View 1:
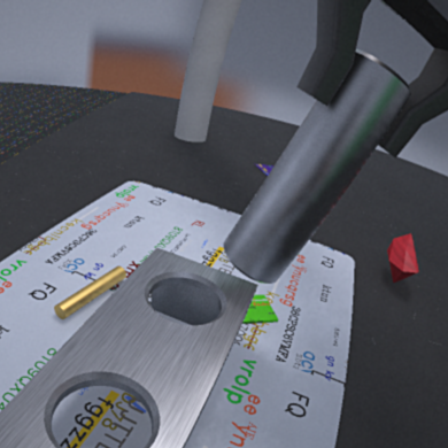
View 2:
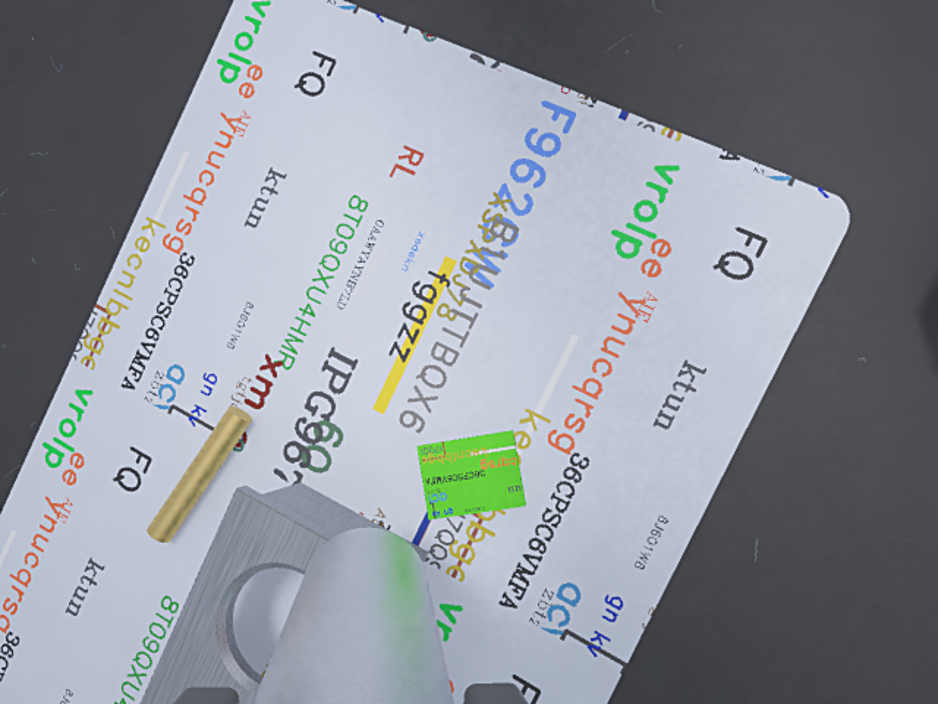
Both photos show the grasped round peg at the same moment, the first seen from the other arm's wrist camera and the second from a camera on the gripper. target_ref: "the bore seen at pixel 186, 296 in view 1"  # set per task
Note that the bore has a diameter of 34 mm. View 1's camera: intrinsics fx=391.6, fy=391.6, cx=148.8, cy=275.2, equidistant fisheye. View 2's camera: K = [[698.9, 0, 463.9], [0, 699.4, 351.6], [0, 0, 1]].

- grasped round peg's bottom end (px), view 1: [249, 263]
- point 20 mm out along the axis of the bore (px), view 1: [194, 259]
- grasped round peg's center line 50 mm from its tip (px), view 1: [309, 179]
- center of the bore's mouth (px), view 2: [276, 631]
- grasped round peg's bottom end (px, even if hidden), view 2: [366, 588]
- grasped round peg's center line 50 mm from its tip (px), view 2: [358, 669]
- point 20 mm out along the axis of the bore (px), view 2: [239, 658]
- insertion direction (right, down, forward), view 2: [0.21, 0.05, 0.98]
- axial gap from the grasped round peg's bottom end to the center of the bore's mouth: 11 mm
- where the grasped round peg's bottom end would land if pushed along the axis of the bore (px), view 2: [379, 577]
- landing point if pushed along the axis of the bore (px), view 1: [243, 280]
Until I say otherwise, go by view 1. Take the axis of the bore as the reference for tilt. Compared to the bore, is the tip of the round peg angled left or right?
Left.
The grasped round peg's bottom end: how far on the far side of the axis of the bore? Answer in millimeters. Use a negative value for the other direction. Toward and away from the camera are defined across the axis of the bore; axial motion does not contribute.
25
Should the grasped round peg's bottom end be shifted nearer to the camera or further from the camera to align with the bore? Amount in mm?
nearer, 25 mm
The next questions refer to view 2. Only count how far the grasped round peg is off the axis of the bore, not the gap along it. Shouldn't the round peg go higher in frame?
No
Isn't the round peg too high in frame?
Yes
